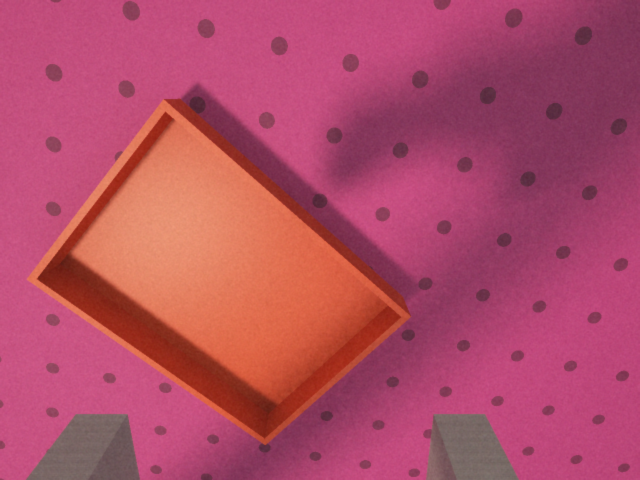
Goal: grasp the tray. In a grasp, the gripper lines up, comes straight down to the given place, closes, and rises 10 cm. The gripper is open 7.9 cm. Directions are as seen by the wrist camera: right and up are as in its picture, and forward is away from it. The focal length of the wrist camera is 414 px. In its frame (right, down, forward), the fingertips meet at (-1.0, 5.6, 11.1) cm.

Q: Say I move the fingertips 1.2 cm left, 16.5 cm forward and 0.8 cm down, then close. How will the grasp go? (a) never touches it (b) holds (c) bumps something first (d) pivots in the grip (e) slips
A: c

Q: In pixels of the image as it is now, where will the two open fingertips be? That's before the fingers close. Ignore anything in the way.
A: (227, 336) and (346, 336)

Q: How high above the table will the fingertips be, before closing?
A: -0.1 cm

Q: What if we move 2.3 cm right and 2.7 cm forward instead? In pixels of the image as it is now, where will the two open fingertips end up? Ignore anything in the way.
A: (241, 407) and (477, 407)

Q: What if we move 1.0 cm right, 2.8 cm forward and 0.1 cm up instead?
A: (203, 403) and (437, 403)

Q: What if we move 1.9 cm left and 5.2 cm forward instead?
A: (145, 382) and (346, 382)
